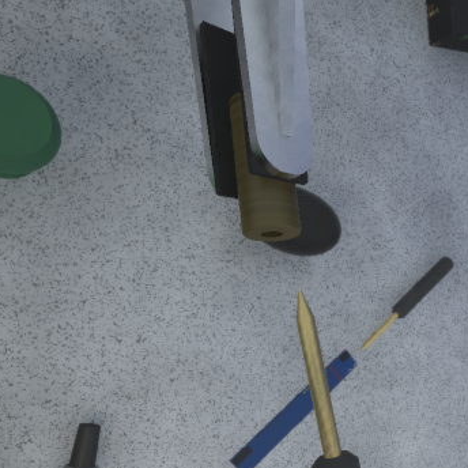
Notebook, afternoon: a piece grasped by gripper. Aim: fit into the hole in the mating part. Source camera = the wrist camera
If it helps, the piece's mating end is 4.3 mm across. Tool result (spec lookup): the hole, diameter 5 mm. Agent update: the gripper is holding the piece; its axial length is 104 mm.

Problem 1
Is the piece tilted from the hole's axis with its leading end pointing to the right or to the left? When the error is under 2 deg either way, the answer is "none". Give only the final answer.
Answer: Left
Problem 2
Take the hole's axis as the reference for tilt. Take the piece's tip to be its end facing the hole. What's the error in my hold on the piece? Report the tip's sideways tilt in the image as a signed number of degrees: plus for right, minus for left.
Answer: -6°
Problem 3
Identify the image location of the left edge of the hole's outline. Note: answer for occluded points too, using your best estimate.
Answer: (260, 235)
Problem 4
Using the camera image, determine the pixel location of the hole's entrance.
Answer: (272, 234)
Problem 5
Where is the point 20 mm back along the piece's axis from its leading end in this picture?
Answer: (316, 375)
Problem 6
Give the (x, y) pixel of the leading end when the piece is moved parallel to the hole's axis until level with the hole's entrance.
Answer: (293, 233)
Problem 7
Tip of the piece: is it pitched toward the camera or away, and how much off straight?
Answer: Toward, 7°
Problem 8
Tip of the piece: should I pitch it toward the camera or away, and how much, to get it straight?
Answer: Away, 7°
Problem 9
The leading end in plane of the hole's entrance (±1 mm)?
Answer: No
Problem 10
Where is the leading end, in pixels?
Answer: (299, 290)
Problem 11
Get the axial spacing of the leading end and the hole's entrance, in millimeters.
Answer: 13 mm
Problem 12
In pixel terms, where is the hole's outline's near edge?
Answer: (271, 231)
